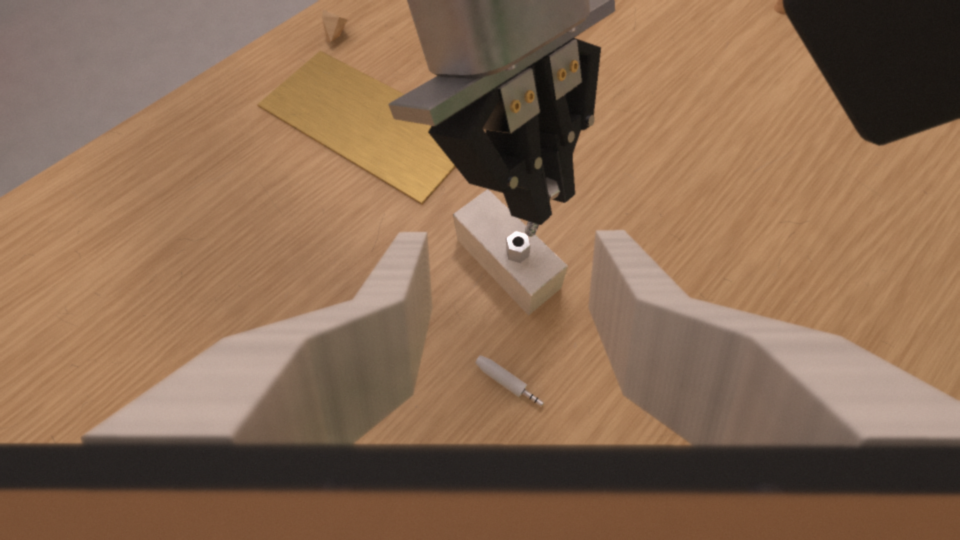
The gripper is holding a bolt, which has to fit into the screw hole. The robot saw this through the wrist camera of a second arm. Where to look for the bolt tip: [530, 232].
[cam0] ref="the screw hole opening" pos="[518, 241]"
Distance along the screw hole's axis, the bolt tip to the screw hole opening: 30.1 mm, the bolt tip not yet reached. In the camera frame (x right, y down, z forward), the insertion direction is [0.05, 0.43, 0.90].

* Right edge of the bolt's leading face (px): [535, 233]
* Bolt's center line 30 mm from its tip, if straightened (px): [533, 199]
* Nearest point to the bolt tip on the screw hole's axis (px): [519, 214]
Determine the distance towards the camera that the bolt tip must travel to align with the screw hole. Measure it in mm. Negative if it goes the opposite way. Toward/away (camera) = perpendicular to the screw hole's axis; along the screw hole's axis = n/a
-10.5
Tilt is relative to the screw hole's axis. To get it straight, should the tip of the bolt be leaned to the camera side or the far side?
Lean it 1.9° to the far side.
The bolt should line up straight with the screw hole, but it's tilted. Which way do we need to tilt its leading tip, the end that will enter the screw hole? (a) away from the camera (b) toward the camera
a
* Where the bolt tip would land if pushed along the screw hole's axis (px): [527, 258]
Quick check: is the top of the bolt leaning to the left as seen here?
No.
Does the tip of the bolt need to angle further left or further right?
Further right
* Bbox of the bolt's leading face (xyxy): [524, 227, 535, 237]
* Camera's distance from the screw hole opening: 27.0 cm
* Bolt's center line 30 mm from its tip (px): [543, 198]
